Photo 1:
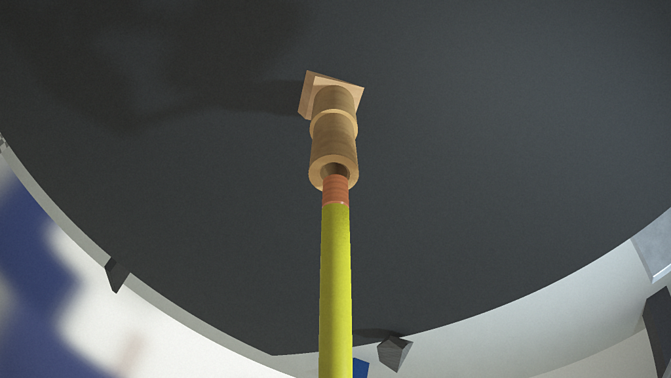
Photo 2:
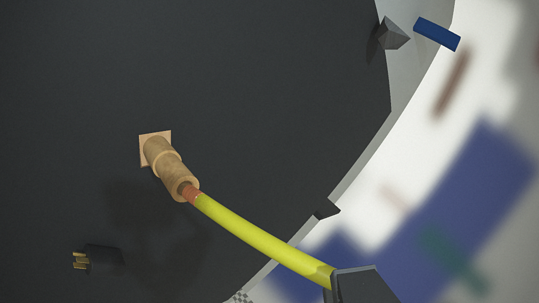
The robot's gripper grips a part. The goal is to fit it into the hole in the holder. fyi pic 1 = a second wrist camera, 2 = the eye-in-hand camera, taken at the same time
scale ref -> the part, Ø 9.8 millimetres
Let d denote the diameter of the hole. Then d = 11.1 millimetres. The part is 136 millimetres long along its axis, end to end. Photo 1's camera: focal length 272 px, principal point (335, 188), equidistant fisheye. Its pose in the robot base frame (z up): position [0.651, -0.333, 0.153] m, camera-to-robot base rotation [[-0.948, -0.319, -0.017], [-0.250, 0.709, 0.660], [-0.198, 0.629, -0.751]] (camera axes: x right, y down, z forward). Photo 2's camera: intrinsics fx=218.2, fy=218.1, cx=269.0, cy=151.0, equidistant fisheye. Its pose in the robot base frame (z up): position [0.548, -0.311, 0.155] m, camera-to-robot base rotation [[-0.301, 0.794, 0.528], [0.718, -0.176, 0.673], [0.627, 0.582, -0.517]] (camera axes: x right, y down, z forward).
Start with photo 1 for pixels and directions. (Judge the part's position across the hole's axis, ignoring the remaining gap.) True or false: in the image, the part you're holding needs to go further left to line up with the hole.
True

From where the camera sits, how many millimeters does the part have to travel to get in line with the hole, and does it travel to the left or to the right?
1 mm, to the left

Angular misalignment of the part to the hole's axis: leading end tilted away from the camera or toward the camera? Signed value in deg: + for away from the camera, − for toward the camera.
-12

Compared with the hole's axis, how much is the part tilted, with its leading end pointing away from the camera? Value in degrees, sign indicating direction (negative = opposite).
-12
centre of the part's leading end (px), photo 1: (335, 180)
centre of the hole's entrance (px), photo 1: (333, 175)
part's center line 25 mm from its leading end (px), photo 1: (335, 239)
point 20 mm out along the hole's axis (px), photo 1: (333, 212)
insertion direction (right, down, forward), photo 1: [0.00, -0.68, 0.73]
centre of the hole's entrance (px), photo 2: (185, 189)
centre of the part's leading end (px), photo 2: (187, 191)
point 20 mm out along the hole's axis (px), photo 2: (200, 207)
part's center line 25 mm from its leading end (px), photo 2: (214, 210)
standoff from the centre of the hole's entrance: 0.003 m
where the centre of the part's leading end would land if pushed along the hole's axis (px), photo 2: (185, 188)
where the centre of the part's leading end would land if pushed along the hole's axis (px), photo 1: (335, 175)
